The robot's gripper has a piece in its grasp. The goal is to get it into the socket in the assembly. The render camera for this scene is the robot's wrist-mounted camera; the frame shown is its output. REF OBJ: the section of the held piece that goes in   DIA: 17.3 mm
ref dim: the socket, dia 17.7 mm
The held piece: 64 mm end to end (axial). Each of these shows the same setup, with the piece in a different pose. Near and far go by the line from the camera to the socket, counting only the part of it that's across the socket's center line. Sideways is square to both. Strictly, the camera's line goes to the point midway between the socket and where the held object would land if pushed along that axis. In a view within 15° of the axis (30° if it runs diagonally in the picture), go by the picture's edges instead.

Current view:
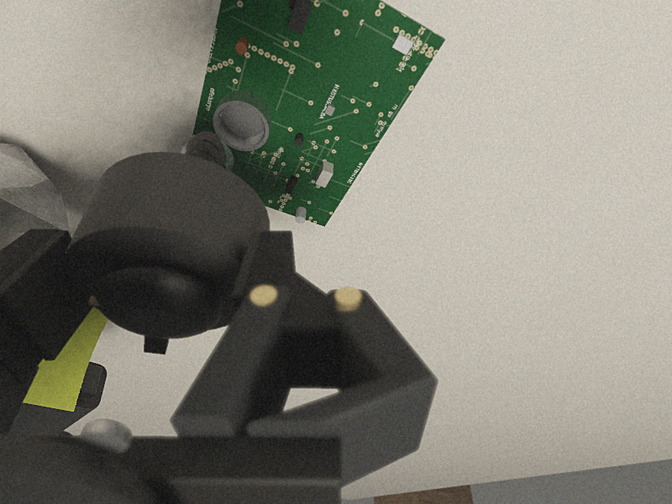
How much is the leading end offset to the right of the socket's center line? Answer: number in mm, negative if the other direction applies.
-7.1

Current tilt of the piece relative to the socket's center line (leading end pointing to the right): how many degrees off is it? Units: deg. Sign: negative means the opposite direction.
-3.3

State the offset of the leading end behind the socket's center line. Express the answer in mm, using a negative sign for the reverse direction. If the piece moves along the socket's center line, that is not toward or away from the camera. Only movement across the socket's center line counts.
-1.2

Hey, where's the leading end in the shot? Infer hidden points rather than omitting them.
x=207, y=155

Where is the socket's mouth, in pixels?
x=241, y=127

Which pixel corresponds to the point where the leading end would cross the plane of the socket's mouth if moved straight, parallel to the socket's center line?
x=224, y=116

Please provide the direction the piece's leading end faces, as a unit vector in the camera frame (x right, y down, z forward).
[-0.05, -0.76, 0.65]

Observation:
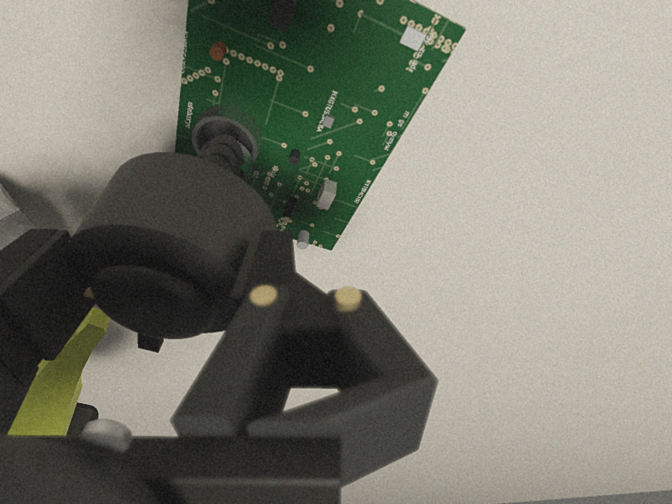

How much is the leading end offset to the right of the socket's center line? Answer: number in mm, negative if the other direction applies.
2.6

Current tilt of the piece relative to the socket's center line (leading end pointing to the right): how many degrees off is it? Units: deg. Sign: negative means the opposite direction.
2.8

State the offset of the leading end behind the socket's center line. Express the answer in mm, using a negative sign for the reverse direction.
2.3

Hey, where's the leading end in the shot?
x=228, y=158

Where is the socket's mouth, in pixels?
x=224, y=146

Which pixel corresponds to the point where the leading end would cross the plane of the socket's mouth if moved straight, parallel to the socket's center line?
x=230, y=154

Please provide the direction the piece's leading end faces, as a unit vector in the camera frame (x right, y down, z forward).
[0.09, -0.74, 0.66]

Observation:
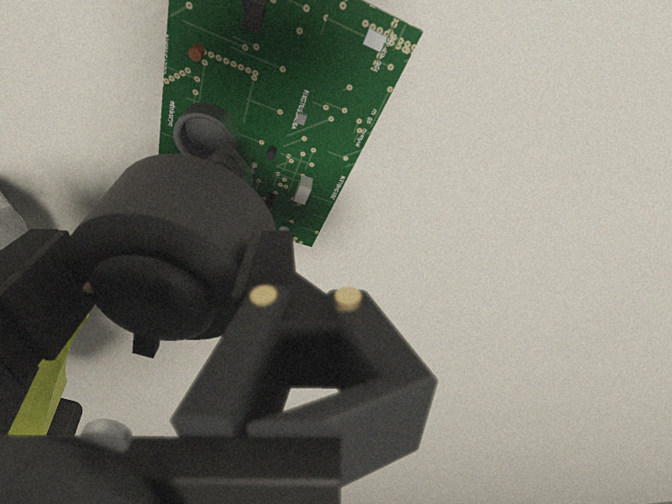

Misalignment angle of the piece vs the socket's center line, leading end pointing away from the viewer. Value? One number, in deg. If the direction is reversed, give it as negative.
2.8

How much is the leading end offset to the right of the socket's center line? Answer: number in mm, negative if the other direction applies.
11.8

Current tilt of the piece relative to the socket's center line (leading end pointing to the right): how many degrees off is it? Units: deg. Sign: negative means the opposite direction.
4.5

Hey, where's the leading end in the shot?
x=229, y=173

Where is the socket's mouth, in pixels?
x=204, y=142

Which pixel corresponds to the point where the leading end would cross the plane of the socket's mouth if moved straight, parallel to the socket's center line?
x=235, y=157

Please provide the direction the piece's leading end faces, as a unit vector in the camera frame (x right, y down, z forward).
[0.07, -0.65, 0.75]

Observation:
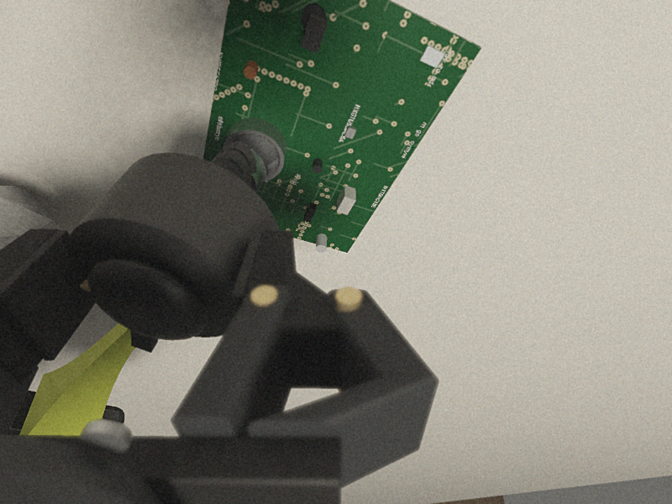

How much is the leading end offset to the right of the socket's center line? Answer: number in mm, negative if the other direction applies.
-2.6

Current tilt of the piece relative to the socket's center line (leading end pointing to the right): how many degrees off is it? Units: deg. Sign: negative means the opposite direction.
10.8

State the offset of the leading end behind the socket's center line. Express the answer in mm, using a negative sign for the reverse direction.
-0.1

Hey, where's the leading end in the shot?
x=242, y=165

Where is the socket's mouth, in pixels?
x=253, y=157

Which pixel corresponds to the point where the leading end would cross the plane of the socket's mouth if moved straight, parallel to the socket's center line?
x=246, y=154

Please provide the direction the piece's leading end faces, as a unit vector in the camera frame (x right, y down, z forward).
[0.19, -0.69, 0.69]

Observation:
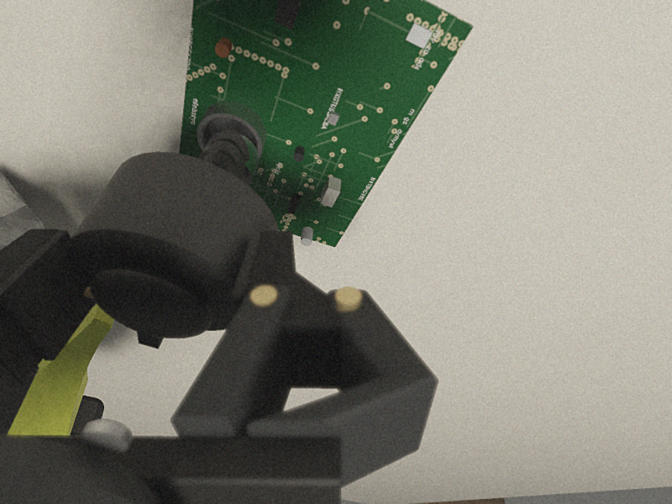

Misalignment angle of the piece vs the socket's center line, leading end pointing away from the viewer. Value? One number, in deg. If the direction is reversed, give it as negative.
-4.8

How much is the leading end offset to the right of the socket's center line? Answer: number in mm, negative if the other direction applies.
2.6

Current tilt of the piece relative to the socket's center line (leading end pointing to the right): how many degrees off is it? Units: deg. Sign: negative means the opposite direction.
4.0

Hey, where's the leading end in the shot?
x=234, y=152

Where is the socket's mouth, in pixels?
x=229, y=143

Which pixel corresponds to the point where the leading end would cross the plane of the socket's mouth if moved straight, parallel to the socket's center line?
x=237, y=146

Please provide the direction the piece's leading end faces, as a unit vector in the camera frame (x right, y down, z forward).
[0.15, -0.77, 0.62]

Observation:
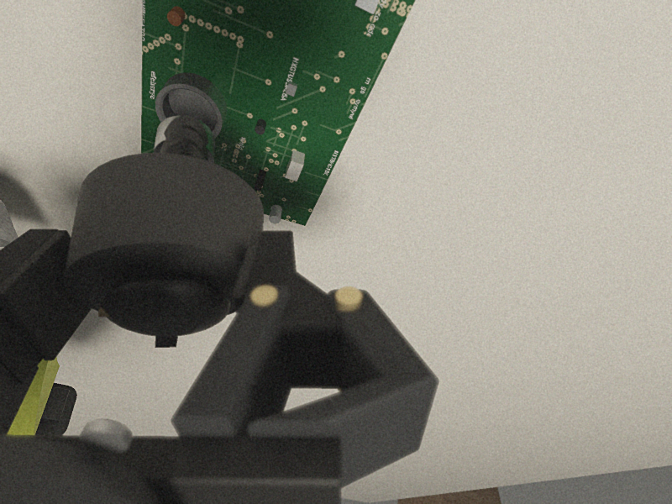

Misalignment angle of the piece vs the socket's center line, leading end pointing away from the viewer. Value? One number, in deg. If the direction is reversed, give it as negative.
-2.7

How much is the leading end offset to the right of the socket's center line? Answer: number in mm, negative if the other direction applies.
2.3

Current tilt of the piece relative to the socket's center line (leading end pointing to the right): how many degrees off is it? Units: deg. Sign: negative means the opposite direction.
-13.1

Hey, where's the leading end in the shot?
x=186, y=136

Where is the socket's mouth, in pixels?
x=189, y=115

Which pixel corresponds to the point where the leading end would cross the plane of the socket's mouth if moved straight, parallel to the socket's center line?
x=196, y=117

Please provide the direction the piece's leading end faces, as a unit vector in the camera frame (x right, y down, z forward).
[-0.14, -0.85, 0.51]
